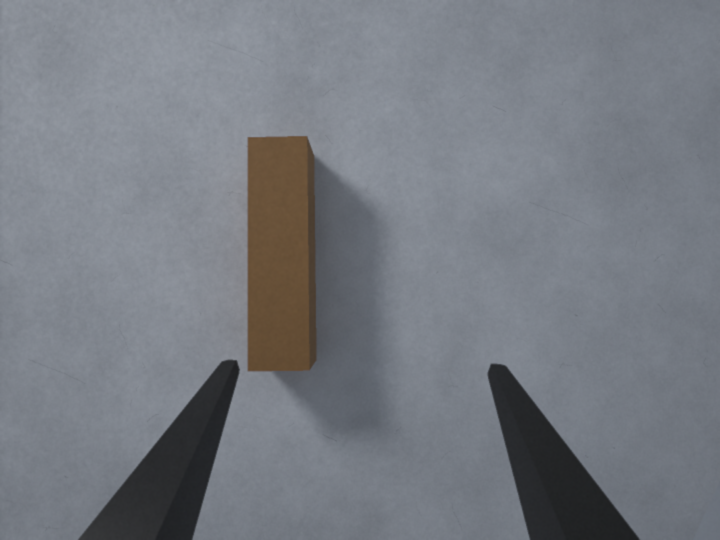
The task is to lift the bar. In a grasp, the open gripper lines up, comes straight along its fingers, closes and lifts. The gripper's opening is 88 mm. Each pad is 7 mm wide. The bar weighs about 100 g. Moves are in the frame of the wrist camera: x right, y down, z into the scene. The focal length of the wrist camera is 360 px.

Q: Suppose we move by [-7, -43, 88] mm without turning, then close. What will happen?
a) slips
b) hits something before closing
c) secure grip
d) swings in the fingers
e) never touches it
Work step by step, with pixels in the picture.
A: Open fingertips: [276, 253] and [423, 255]
Their height above the table: 5 mm
Way in: a finger hits the bar at [259, 290].
Answer: b
